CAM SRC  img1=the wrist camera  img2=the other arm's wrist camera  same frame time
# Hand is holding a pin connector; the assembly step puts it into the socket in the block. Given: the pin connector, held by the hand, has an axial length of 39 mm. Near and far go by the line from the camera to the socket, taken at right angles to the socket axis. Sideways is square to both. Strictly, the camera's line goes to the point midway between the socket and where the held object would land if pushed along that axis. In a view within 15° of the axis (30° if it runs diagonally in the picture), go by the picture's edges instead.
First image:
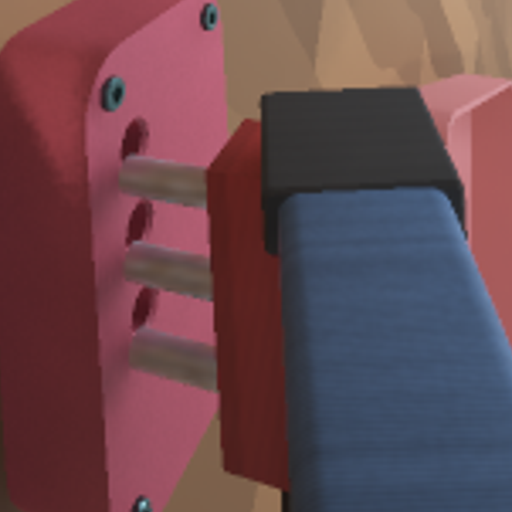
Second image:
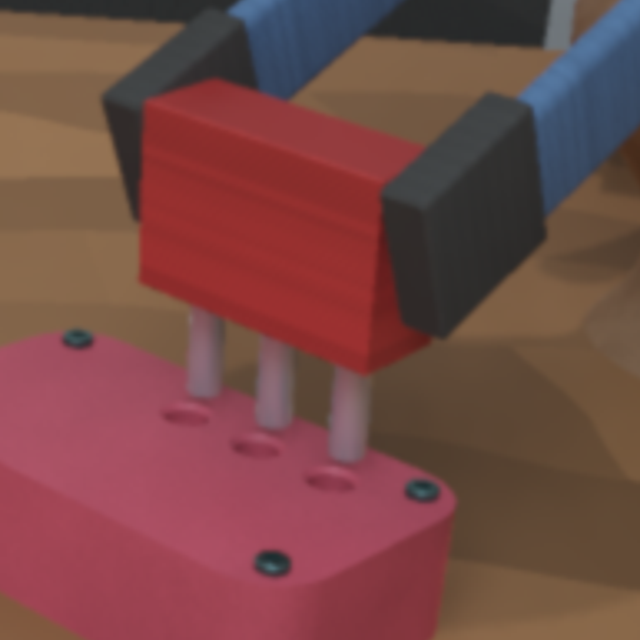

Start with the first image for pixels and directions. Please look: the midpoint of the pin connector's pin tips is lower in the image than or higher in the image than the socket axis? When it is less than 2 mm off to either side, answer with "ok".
Lower

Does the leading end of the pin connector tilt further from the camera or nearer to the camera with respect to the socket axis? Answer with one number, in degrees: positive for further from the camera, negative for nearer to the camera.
-3

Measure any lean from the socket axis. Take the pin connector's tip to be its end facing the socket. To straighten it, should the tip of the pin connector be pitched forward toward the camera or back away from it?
The tip should be pitched back away from the camera.

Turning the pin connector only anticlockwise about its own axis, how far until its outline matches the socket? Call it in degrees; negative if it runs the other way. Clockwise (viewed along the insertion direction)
0

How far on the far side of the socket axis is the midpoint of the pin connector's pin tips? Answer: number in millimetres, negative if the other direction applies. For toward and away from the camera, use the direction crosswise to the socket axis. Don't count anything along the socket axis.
-3

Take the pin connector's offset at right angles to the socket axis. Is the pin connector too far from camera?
No

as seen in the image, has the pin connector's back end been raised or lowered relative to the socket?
it's been raised.

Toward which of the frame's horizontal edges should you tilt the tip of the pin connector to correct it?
Toward the top edge
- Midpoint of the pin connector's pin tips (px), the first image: (132, 261)
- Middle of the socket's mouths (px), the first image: (140, 226)
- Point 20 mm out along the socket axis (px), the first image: (268, 259)
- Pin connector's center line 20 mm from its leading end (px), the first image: (270, 292)
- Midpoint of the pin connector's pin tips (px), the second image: (273, 420)
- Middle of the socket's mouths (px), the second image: (257, 445)
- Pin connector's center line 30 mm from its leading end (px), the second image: (288, 200)
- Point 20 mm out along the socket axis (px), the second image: (273, 298)
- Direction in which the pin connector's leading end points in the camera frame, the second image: [-0.03, 0.88, 0.47]
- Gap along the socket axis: 2 mm
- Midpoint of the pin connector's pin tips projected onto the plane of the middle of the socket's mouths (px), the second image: (272, 431)
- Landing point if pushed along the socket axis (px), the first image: (122, 258)

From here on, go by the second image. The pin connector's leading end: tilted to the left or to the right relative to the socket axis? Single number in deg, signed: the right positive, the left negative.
2
